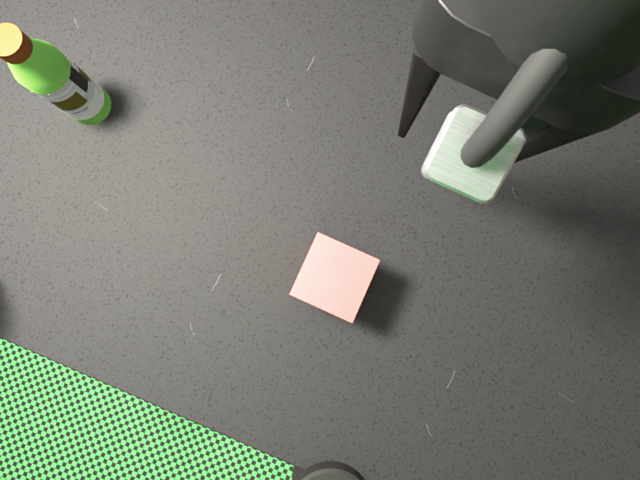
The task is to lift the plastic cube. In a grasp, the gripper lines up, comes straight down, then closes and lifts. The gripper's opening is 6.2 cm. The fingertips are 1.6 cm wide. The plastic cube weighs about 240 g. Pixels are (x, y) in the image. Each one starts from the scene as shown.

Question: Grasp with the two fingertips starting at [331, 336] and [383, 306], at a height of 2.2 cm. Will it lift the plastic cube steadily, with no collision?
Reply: No.

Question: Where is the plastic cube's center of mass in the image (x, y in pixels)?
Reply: [333, 277]

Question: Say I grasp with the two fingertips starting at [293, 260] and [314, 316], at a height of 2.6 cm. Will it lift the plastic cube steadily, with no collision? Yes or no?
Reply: No
